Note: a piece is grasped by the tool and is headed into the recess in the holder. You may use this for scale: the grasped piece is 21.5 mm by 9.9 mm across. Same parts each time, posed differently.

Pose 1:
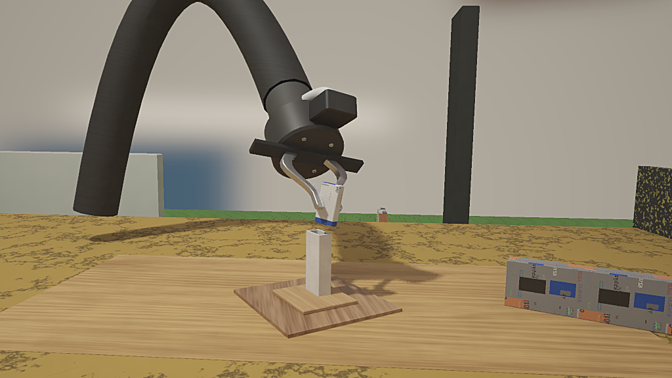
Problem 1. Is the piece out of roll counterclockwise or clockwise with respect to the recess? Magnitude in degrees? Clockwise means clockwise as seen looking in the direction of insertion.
Counterclockwise, 26°
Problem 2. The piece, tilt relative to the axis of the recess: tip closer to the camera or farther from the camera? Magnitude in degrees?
Closer, 2°
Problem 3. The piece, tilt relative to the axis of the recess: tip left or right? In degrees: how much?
Left, 10°
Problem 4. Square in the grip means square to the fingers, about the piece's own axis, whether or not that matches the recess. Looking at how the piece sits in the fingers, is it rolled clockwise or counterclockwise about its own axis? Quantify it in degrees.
Counterclockwise, 26°
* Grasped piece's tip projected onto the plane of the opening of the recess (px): [325, 234]
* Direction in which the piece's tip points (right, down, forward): [-0.20, 0.98, 0.08]

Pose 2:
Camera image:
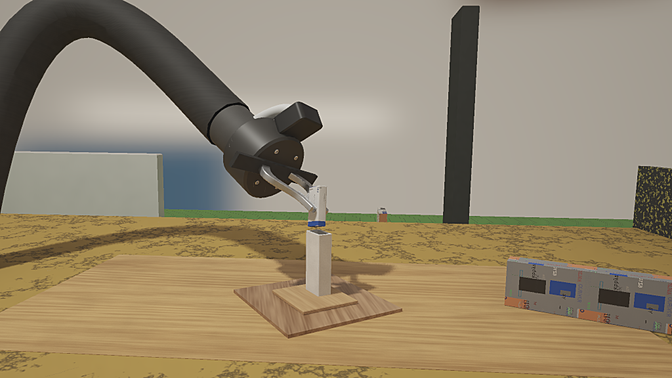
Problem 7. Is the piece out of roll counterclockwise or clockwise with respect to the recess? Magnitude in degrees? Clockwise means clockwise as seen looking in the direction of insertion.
Clockwise, 1°
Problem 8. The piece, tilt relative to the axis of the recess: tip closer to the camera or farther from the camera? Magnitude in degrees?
Closer, 15°
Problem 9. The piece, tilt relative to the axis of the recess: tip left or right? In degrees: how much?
Left, 2°
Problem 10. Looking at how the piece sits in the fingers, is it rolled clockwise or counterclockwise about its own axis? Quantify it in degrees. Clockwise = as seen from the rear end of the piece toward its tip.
Clockwise, 26°
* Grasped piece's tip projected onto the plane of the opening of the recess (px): [316, 231]
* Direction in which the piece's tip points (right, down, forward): [-0.04, 0.99, -0.14]

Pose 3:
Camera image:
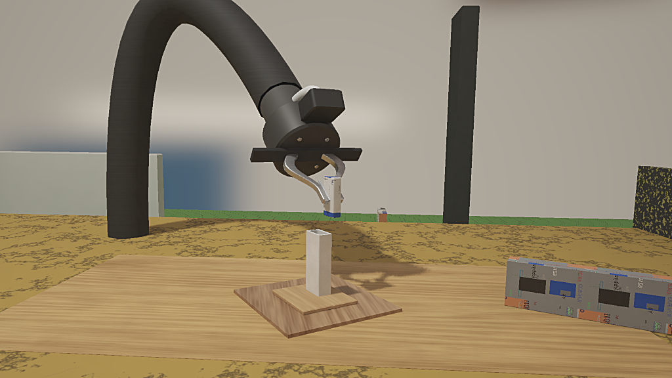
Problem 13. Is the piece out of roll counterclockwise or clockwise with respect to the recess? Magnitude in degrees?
Clockwise, 3°
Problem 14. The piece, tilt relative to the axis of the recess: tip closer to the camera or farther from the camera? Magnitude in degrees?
0°
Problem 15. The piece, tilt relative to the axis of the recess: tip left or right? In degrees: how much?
0°
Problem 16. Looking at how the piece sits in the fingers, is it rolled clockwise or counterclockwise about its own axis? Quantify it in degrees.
0°
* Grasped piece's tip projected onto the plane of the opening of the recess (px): [331, 229]
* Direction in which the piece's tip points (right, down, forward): [-0.02, 0.99, 0.12]

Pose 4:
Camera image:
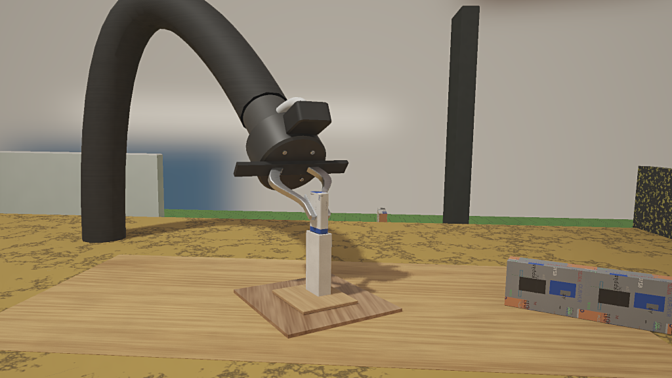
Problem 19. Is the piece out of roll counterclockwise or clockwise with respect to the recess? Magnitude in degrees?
0°
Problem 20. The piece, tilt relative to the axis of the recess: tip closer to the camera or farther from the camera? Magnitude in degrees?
0°
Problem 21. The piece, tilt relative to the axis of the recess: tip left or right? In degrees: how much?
0°
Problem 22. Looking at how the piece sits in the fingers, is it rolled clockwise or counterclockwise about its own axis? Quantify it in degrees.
0°
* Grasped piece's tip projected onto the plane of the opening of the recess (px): [318, 232]
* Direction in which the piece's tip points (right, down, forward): [-0.02, 0.99, 0.12]

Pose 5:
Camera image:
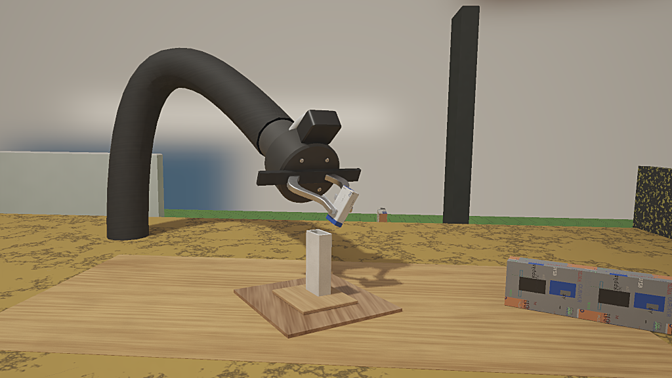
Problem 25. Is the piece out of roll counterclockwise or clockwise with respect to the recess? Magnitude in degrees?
Clockwise, 1°
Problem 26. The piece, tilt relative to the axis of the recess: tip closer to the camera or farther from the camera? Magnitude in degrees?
Closer, 1°
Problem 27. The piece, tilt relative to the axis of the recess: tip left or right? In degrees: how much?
Left, 28°
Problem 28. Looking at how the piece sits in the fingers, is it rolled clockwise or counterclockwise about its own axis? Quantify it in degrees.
Clockwise, 4°
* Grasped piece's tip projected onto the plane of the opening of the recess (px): [332, 227]
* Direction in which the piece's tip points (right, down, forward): [-0.48, 0.87, 0.08]

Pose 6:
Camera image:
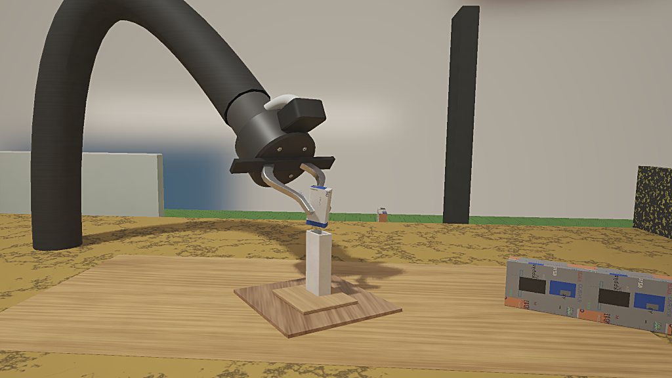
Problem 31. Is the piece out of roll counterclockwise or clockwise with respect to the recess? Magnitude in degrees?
Counterclockwise, 40°
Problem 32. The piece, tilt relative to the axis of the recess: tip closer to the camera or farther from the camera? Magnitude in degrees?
Farther, 7°
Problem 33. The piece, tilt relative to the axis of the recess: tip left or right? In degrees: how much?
Left, 6°
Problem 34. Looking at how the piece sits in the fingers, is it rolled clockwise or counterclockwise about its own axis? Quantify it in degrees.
Counterclockwise, 30°
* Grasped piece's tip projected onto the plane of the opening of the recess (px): [316, 229]
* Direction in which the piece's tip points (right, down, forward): [-0.13, 0.96, 0.24]

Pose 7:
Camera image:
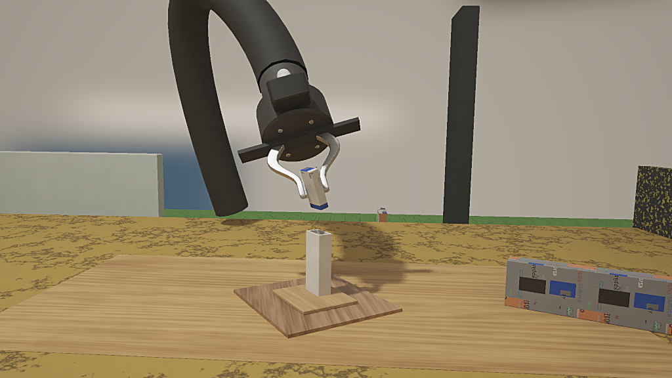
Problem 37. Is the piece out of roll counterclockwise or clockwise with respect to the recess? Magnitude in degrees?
0°
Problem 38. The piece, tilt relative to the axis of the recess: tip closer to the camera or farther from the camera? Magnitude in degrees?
Farther, 10°
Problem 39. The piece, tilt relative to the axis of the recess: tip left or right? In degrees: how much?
Right, 16°
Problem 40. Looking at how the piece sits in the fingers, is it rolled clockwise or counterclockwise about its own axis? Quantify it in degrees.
Counterclockwise, 27°
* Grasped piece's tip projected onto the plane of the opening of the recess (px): [319, 232]
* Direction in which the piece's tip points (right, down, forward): [0.25, 0.92, 0.29]

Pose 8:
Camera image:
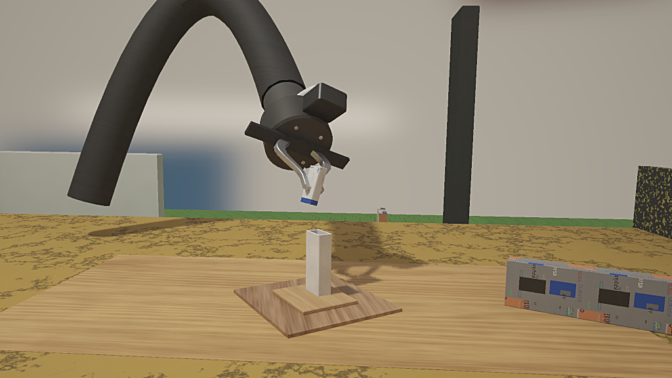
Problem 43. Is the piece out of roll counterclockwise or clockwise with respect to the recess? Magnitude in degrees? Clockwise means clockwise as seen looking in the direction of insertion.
0°
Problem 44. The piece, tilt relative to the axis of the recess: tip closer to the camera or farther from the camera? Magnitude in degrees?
Closer, 9°
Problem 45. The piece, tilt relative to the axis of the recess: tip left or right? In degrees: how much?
Left, 15°
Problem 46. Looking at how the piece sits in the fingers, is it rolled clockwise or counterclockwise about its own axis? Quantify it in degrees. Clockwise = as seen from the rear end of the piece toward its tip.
0°
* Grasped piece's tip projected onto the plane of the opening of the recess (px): [308, 227]
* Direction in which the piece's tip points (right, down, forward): [-0.27, 0.96, -0.05]
